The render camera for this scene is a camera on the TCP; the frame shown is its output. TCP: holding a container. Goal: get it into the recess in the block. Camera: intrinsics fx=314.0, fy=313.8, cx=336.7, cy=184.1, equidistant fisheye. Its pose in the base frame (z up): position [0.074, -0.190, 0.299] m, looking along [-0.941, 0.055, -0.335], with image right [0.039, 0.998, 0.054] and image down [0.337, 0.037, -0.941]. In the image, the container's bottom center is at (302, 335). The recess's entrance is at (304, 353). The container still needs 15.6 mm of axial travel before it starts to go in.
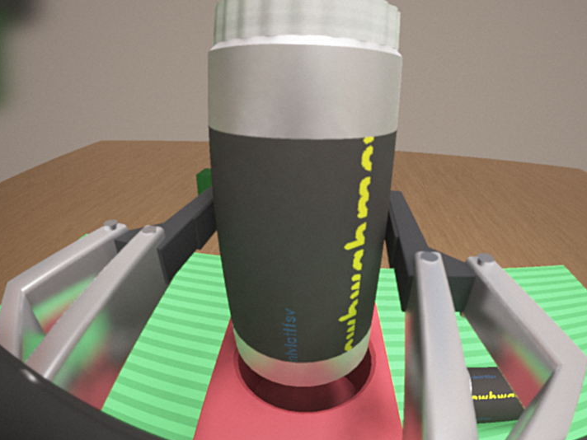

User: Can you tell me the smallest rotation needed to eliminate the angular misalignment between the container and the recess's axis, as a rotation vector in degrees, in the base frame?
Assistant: [0, 0, 0]

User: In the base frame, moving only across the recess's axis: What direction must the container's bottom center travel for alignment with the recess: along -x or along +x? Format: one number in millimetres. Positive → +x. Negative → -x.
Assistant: -2

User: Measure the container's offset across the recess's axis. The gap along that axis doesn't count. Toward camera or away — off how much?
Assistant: 2 mm toward the camera.

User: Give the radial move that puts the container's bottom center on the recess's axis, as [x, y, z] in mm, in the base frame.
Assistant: [-1.7, 0.8, 0.0]

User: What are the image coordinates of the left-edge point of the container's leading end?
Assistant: (241, 333)

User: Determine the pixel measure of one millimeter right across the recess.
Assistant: 2.0

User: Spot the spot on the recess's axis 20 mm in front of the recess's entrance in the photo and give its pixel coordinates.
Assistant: (304, 326)

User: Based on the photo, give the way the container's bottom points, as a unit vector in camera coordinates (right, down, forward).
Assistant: [-0.05, 0.94, 0.33]

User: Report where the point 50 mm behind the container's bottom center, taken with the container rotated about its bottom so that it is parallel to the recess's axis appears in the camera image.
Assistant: (301, 243)

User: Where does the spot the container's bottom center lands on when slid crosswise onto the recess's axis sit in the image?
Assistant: (304, 333)

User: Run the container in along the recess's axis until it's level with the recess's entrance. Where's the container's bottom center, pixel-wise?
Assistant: (302, 356)

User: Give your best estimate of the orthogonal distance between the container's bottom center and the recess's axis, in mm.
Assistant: 2 mm

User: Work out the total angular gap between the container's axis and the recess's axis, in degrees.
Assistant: 0 deg
